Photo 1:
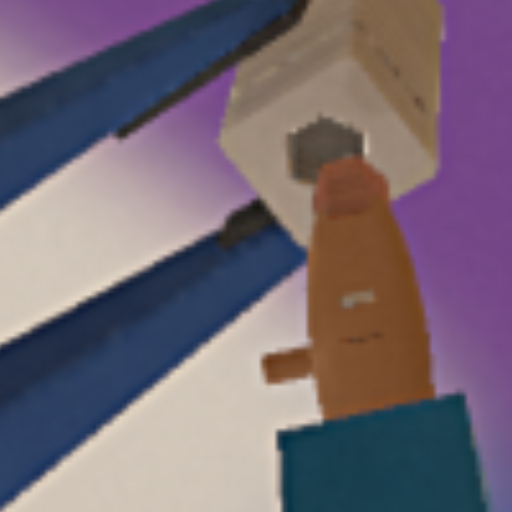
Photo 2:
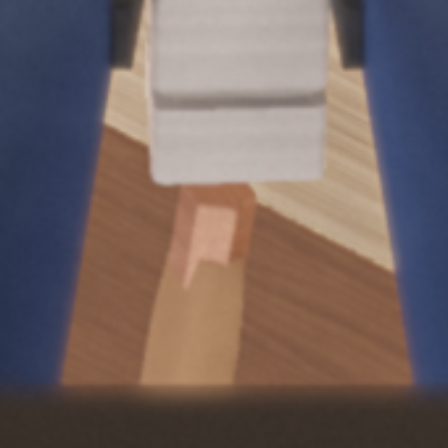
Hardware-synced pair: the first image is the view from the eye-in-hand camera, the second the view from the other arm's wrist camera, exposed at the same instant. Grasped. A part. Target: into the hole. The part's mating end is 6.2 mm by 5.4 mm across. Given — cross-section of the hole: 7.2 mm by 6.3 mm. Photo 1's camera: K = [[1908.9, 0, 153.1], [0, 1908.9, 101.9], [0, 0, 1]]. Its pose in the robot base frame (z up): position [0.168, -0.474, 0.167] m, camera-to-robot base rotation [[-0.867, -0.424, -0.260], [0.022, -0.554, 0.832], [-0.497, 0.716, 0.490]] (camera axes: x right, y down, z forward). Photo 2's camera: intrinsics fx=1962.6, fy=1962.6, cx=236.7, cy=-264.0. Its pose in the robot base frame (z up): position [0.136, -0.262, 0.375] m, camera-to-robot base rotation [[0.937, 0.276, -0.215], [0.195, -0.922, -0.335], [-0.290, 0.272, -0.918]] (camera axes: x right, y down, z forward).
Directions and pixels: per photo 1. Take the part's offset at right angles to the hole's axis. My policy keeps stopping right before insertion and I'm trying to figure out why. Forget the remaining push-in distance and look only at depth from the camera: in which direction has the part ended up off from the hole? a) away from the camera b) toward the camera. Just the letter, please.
b

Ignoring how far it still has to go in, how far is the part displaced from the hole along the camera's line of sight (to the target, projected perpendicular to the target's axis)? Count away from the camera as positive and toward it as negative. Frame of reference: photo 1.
-0.9 mm

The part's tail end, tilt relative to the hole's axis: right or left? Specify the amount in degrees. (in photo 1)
right, 8°

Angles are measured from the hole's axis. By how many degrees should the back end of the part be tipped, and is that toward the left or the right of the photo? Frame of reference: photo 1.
8°, toward the left.

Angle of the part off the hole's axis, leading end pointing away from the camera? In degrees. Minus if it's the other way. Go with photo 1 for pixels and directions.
-3

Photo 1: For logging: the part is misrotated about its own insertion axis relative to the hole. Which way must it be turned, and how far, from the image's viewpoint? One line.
counterclockwise 22 degrees
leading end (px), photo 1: (349, 185)
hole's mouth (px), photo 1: (327, 155)
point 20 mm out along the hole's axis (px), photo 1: (308, 279)
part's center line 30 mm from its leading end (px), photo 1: (379, 424)
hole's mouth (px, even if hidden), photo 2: (232, 132)
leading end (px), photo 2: (220, 187)
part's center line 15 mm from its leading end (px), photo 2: (194, 335)
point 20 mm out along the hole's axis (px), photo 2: (228, 345)
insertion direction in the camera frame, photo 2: [0.02, -0.94, -0.33]
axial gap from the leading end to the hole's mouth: 6.4 mm
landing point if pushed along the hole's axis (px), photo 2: (221, 118)
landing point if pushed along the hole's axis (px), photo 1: (353, 149)

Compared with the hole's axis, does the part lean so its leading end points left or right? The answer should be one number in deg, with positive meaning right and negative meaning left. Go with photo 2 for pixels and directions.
7
